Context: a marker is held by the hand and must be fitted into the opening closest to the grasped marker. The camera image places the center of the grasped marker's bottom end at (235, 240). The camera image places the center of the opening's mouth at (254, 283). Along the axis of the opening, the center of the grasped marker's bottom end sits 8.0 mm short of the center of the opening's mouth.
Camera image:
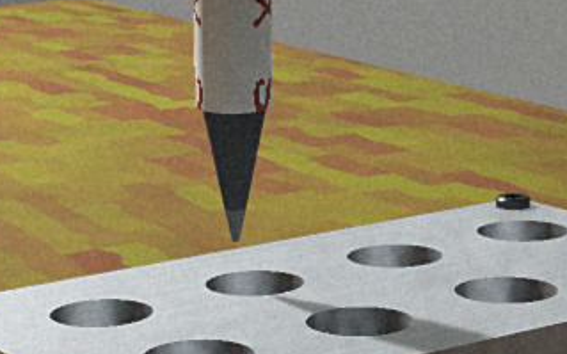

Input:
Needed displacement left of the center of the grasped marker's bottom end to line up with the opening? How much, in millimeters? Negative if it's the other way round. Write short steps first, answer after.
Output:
Bottom at (235, 240), opening at (254, 283)
Gap along the axis ≈ 8.0 mm
Pushed straight in, it lands at (236, 287)
Its miss has a component of 17.9 px left
Scale that way ≈ 5.96 px/mm
Offset = 17.9 / 5.96 = 3.0 mm
=> -3.0

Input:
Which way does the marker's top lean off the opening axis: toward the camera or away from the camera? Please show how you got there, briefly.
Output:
Bottom at (235, 240)
30 mm back along its center line: (233, 60)
If it were straight, that would be at (230, 58)
The difference has a component of 1.6 px toward the camera
At about 0.89 px/mm, that's 1.6 / 0.89 = 1.8 mm
Its top leans asin(1.8 / 30) = 3° that way, so its bottom points away from the camera
=> Toward

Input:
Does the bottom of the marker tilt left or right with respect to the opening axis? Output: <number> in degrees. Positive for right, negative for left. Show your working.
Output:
Bottom at (235, 240)
30 mm back along its center line: (233, 60)
If it were straight, that would be at (230, 58)
The difference has a component of 2.9 px right
At about 6.23 px/mm, that's 2.9 / 6.23 = 0.5 mm
Its top leans asin(0.5 / 30) = 1° that way, so its bottom points left
=> -1

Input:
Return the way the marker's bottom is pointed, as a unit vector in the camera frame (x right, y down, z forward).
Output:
[0.02, 0.93, 0.37]
